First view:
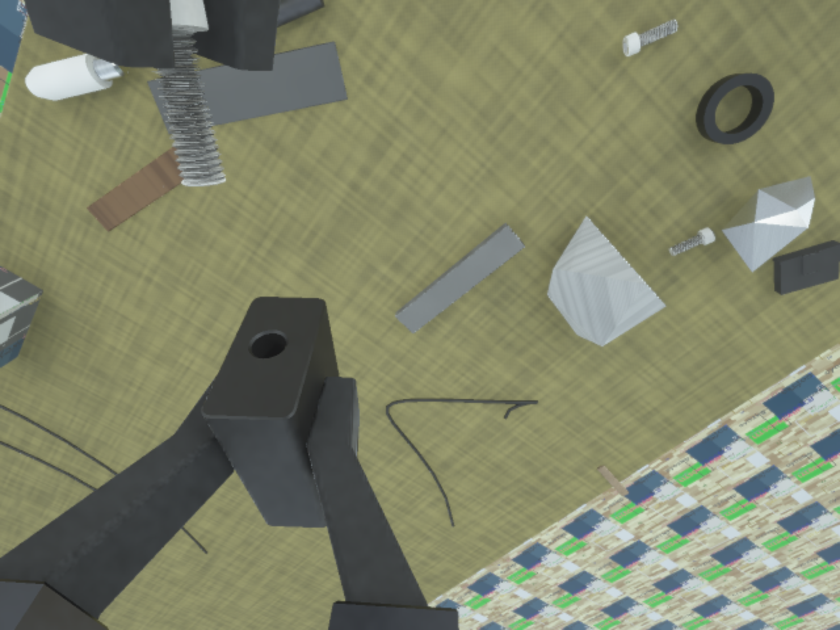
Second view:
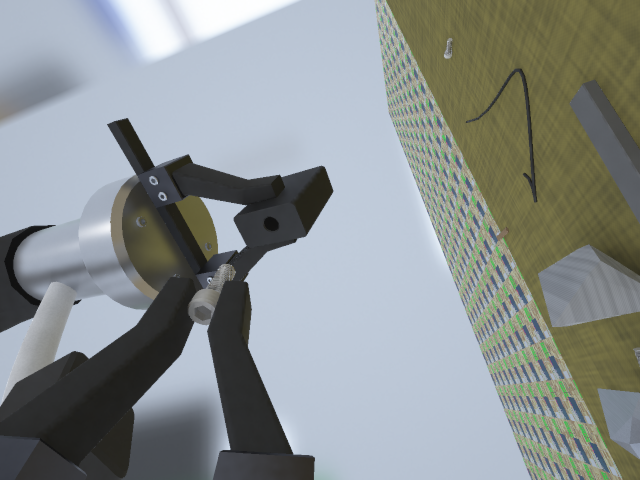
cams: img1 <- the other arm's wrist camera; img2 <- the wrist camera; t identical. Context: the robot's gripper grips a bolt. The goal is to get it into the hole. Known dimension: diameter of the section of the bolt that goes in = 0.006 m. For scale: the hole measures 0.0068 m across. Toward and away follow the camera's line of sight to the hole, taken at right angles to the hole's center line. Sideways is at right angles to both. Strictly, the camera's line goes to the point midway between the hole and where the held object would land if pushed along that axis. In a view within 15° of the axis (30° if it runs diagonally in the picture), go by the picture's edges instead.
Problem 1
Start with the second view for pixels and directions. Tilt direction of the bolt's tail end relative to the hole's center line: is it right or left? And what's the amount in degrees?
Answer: Right, 6°
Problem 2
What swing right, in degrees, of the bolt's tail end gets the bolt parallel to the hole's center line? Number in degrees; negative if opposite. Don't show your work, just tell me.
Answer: -6
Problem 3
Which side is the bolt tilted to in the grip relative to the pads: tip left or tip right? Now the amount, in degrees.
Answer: 0°
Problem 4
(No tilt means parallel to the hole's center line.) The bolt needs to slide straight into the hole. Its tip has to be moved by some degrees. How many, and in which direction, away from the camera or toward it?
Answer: 14 degrees, toward the camera.
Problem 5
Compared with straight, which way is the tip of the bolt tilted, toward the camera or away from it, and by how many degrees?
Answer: Away from the camera, 14°
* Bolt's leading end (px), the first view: (204, 182)
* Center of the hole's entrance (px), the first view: (268, 343)
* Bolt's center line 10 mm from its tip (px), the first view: (185, 104)
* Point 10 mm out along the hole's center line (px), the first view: (255, 307)
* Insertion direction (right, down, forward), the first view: [-0.01, 0.73, 0.69]
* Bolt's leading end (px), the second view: (227, 271)
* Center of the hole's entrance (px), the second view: (270, 224)
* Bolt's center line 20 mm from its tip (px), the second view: (207, 305)
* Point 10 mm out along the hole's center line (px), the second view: (261, 235)
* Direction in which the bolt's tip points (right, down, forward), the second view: [0.03, -0.41, 0.91]
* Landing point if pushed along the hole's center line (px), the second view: (267, 224)
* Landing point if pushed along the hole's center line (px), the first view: (263, 348)
